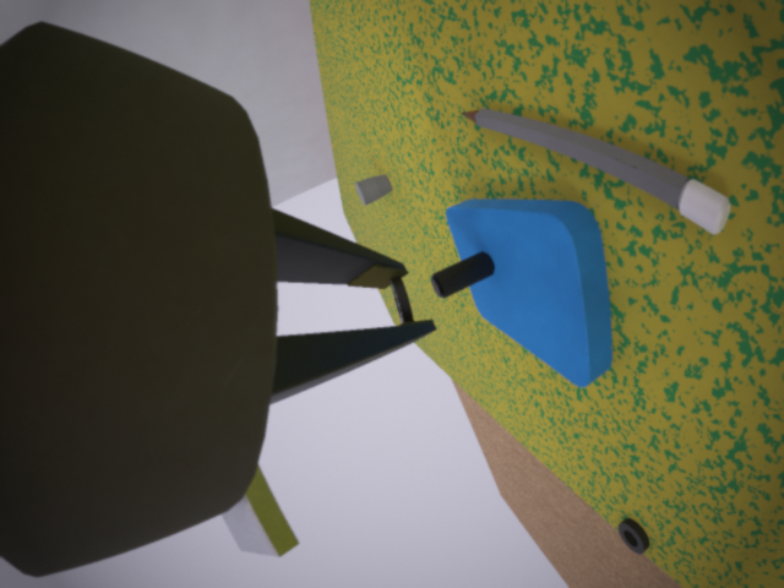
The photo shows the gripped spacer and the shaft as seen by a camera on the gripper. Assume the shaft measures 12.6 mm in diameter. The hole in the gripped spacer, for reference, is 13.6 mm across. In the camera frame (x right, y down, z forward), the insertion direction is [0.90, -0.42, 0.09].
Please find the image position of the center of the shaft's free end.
[435, 287]
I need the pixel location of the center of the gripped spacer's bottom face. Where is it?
[407, 301]
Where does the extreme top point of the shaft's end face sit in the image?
[431, 278]
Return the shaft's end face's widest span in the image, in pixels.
21
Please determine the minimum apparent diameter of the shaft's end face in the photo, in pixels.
4
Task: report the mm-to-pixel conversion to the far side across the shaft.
0.5
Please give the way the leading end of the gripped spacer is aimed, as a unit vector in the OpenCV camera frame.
[0.96, -0.26, 0.05]
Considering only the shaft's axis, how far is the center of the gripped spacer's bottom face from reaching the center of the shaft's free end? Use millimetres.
14.4 mm
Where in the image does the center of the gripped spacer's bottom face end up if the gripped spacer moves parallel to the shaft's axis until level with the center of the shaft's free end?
[435, 288]
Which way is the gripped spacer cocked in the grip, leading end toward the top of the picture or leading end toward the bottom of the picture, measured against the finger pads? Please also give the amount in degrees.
Unclear from this view: somewhere between 1.0 degrees down and 30.0 degrees down. I'd look again from closer, or from another side.
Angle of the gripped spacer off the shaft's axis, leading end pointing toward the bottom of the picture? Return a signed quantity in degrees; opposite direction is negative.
9.5
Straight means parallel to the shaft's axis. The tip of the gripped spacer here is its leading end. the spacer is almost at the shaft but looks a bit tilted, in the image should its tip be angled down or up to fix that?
its tip should be angled up.
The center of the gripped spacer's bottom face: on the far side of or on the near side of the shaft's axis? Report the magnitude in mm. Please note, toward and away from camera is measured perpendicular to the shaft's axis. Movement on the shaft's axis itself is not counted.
Unclear from this view: probably between 4.0 mm to the near side and 8.0 mm to the far side. I'd look again from closer, or from another side.
